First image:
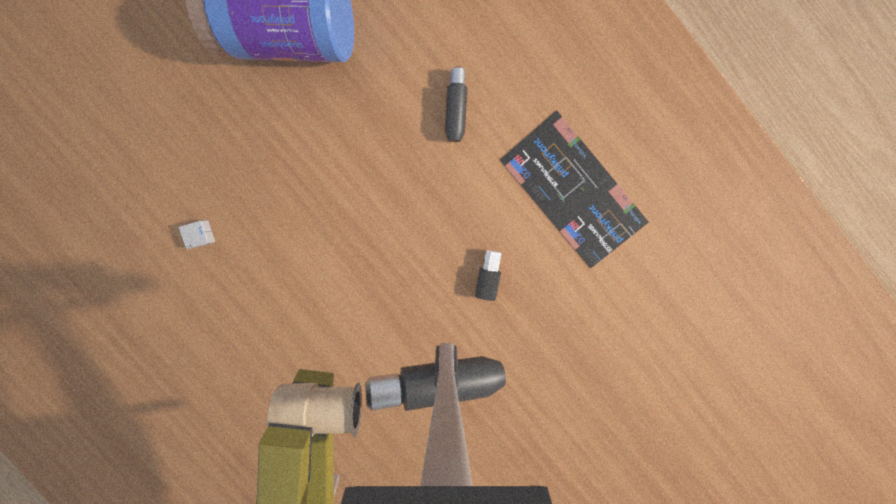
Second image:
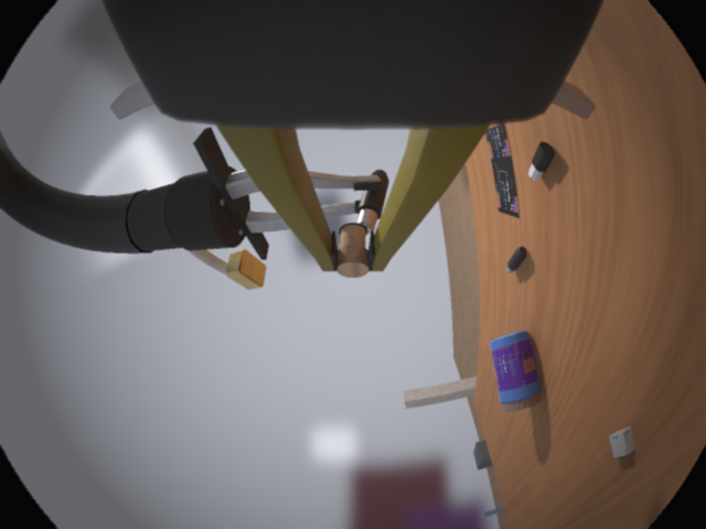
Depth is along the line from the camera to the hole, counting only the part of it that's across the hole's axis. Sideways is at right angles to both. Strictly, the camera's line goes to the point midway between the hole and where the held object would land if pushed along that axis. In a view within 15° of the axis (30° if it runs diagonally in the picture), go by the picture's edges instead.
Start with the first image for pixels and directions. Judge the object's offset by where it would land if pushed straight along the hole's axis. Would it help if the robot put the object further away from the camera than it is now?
No
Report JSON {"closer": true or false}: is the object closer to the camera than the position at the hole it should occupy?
{"closer": false}
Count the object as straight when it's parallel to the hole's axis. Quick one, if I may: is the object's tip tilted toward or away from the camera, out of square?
Toward
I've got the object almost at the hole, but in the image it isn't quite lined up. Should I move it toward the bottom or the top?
bottom
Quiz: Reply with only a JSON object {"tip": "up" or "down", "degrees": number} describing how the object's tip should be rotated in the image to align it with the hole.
{"tip": "up", "degrees": 8}
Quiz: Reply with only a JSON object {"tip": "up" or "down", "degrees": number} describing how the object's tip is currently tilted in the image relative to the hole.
{"tip": "down", "degrees": 8}
